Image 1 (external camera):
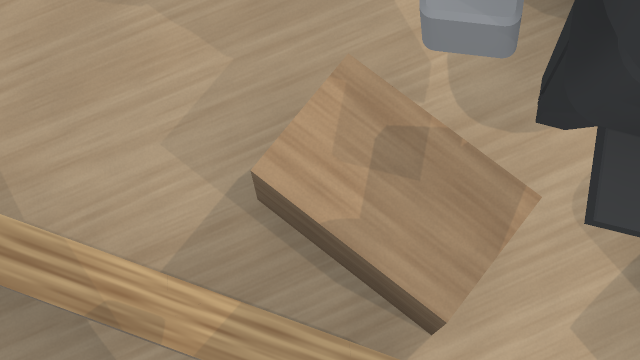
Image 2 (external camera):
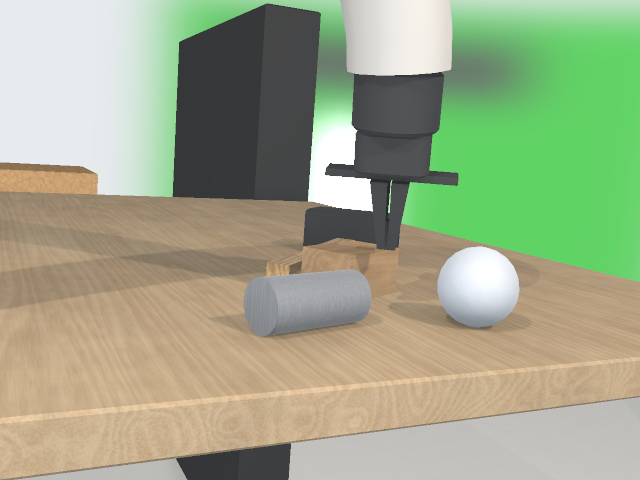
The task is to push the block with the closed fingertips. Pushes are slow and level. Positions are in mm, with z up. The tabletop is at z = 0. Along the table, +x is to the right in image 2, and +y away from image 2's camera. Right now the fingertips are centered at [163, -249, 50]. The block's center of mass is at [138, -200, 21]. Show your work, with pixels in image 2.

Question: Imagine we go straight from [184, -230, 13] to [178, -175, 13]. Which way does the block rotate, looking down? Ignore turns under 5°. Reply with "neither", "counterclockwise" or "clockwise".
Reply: Center of mass: [350, 270]
Path: [405, 288] to [390, 276]
Looking along the push, its line passes 42 mm right of the center of mass.
Pushing on the right turns it counterclockwise.
Answer: counterclockwise
